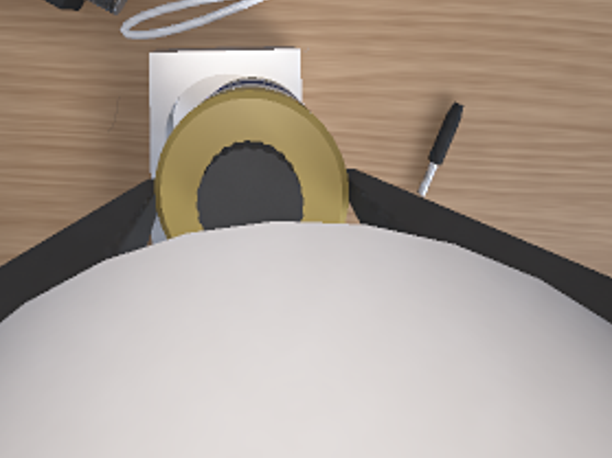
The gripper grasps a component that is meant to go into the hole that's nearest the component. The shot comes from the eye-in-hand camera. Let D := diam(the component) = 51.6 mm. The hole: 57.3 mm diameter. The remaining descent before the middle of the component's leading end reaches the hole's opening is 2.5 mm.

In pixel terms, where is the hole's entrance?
(227, 136)

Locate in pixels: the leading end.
(253, 133)

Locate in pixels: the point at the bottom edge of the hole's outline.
(227, 199)

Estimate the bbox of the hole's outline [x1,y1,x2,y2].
[165, 74, 288, 198]

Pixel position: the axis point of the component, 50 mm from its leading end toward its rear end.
(252, 154)

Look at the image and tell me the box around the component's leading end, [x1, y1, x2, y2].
[202, 81, 305, 187]

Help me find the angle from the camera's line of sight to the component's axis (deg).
8 degrees

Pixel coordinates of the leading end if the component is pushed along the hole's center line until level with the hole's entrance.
(253, 132)

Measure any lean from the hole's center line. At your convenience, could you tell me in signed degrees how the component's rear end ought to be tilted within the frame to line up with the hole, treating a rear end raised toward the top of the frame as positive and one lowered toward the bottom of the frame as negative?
-4°

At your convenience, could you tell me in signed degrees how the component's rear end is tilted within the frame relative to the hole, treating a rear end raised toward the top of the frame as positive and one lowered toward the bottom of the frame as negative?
+4°

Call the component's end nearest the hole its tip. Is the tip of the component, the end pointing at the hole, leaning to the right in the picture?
Yes

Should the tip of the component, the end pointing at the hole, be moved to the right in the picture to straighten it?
No

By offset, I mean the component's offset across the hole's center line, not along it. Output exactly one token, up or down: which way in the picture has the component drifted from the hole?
up

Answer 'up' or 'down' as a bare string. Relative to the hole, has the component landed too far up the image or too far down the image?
up
